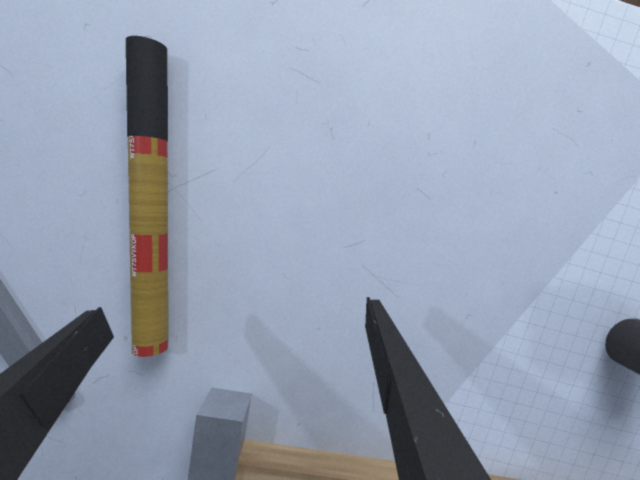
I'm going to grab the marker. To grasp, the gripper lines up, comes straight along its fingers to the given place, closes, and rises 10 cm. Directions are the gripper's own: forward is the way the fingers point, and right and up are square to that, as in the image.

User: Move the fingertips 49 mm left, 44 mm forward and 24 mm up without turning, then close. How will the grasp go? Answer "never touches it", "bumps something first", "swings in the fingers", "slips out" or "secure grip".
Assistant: never touches it

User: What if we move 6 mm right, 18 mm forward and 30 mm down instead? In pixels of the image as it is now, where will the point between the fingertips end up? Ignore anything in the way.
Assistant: [269, 341]

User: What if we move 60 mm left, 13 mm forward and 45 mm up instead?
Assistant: [30, 182]
